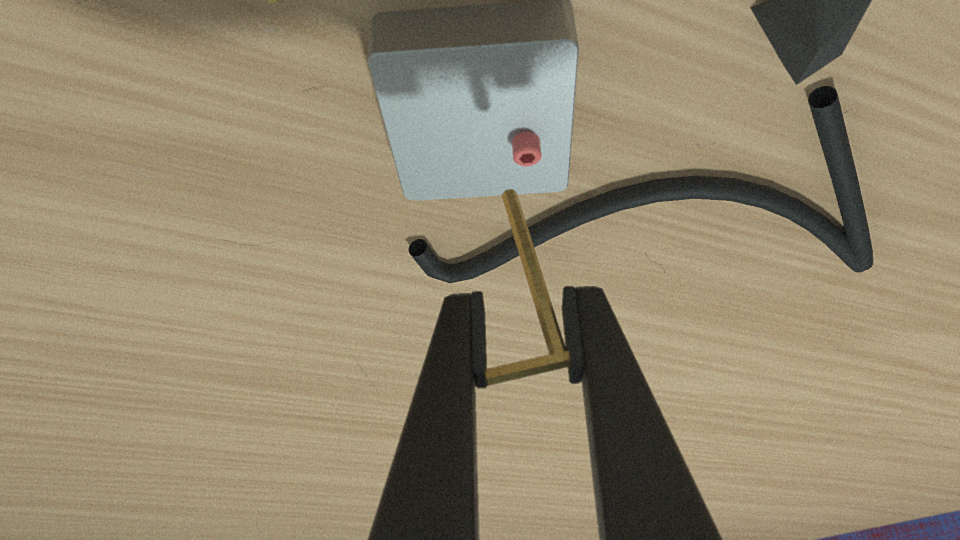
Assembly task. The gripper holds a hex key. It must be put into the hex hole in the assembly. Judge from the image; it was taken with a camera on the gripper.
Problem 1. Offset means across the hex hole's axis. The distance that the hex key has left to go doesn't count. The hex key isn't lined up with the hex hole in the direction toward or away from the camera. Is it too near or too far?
Too near
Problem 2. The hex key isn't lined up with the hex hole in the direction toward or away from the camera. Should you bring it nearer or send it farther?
Farther
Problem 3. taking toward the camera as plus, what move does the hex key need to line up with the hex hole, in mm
-5.2 mm
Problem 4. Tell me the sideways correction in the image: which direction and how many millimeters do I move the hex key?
Right, 4.2 mm
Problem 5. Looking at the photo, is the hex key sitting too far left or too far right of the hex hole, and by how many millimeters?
Too far left, 4.2 mm
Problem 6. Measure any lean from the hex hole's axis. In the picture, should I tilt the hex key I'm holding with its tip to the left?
No
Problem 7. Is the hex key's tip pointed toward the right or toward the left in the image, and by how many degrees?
Toward the left, 11°
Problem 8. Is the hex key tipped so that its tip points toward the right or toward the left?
Its tip points toward the left.
